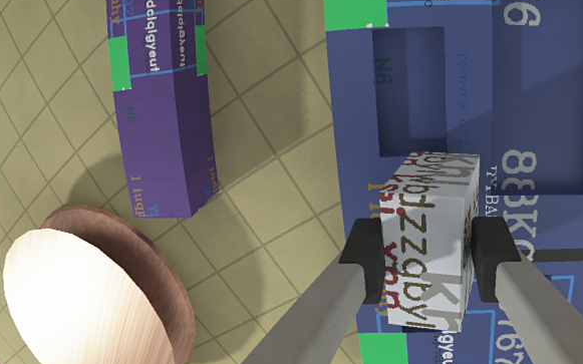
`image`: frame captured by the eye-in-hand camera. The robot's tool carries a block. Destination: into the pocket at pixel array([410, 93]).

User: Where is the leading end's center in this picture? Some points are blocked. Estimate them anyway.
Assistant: (446, 211)
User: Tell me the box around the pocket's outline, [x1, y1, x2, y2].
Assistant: [371, 26, 447, 157]
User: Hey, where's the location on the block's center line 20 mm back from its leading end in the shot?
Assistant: (434, 239)
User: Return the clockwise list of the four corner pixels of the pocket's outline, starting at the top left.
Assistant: (371, 29), (444, 26), (447, 155), (379, 157)
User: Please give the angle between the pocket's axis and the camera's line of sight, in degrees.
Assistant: 8
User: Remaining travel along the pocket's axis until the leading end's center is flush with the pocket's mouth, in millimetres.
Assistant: Hard to tell from nearly end-on: roughly 0 to 11 mm. A side view would help.
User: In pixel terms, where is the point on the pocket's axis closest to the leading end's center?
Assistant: (410, 95)
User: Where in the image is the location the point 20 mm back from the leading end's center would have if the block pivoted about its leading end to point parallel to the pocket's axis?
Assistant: (448, 239)
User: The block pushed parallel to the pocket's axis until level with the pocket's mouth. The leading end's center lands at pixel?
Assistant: (445, 206)
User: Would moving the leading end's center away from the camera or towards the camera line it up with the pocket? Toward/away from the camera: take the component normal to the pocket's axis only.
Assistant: Towards
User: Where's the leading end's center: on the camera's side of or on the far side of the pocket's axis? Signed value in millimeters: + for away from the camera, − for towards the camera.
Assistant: 37.8
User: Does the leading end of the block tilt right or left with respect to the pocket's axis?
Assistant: Right
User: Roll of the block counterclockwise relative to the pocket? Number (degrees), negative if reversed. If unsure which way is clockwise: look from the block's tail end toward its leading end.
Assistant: -1
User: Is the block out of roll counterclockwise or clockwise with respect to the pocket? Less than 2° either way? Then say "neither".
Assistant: neither
